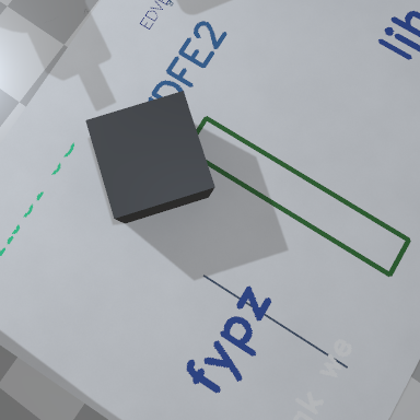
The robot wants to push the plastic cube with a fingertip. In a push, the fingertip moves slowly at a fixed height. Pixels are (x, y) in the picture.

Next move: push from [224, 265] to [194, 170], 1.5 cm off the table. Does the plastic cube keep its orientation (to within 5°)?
No.
